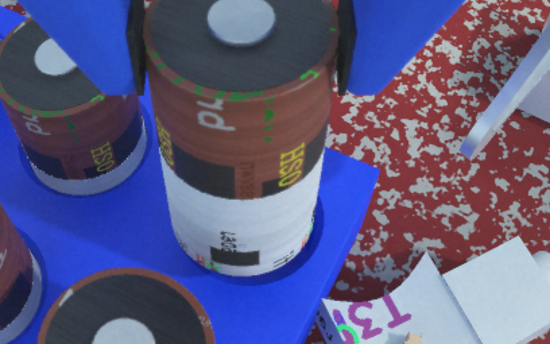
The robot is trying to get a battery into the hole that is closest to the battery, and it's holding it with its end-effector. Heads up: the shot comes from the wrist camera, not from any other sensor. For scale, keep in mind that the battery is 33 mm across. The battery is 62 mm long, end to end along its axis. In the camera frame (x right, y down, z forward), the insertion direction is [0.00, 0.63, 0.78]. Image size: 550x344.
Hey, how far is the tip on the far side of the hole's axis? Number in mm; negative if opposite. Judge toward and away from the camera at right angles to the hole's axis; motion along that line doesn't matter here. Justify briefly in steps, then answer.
Tip at (242, 212), hole at (249, 216)
Gap along the axis ≈ 10.9 mm
Pushed straight in, it lands at (242, 232)
Its miss has a component of 16.8 px towards the camera
Scale that way ≈ 3.64 px/mm
Offset = 16.8 / 3.64 = 4.6 mm
So: -4.6
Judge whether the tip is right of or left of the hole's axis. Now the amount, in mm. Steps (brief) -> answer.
Tip at (242, 212), hole at (249, 216)
Gap along the axis ≈ 10.9 mm
Pushed straight in, it lands at (242, 232)
Its miss has a component of 6.6 px left
Scale that way ≈ 4.06 px/mm
Offset = 6.6 / 4.06 = 1.6 mm
So: Left, 1.6 mm
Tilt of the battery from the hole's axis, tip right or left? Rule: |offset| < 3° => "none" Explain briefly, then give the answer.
Tip at (242, 212)
50 mm back along its center line: (241, 67)
If it were straight, that would be at (242, 83)
The difference has a component of 1.7 px left
At about 5.74 px/mm, that's 1.7 / 5.74 = 0.3 mm
Its top leans asin(0.3 / 50) = 0° that way
So: none
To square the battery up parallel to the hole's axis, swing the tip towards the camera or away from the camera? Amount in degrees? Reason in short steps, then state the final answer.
If it were straight, the battery would be seen about 26° from end-on
It's seen about 31° from end-on
Its top leans 31 - 26 = 5° away from the camera, so its tip points towards the camera
So: Away, 5°
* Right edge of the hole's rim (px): (316, 216)
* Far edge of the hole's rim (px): (249, 158)
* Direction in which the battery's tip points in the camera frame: [0.01, 0.68, 0.73]
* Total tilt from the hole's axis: 4°
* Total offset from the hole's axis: 4.9 mm
